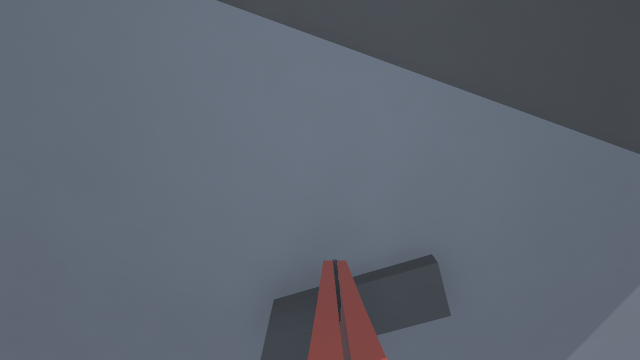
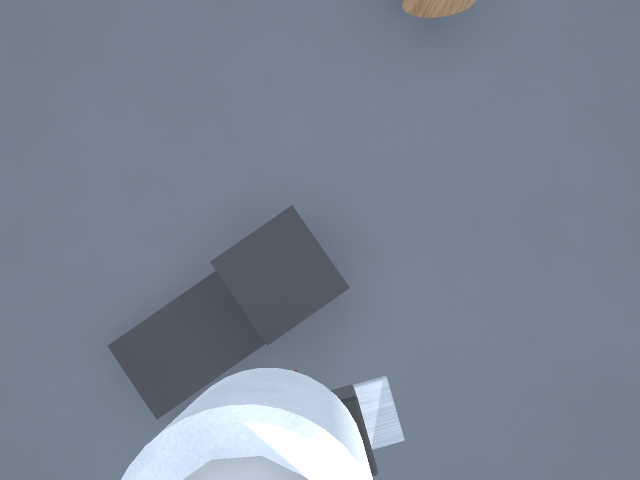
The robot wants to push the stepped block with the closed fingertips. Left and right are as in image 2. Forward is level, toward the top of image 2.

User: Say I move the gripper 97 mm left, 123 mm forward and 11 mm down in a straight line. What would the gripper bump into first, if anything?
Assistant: The stepped block
